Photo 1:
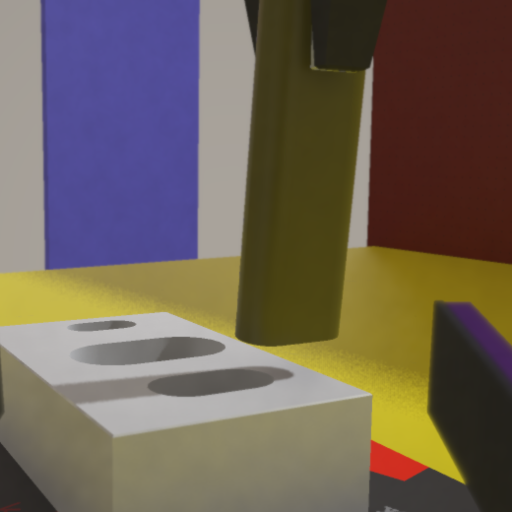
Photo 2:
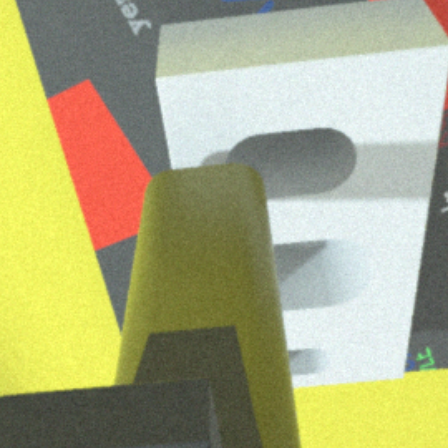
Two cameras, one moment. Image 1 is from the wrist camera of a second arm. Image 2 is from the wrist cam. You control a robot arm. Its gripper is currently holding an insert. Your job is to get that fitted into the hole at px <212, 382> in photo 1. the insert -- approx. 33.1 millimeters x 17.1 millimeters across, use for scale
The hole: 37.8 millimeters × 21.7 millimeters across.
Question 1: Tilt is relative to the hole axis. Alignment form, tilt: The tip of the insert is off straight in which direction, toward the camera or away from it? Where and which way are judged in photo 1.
The tip is off straight by 6° away from the camera.
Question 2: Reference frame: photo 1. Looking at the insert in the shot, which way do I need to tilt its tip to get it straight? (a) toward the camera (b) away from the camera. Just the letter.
a
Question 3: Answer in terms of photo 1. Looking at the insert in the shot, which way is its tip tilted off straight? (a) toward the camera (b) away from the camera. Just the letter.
b
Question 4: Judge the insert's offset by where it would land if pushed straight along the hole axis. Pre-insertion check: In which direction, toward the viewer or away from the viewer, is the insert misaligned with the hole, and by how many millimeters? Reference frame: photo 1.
Away from the viewer, 11.8 mm
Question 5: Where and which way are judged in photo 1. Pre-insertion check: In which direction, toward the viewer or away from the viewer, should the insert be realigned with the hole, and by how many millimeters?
Toward the viewer, 11.8 mm
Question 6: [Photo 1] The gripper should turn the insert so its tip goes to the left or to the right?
So the tip goes to the right.
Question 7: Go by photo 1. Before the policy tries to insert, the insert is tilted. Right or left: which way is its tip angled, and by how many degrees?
Left, 3 degrees
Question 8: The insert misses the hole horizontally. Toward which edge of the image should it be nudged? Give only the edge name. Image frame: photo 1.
left
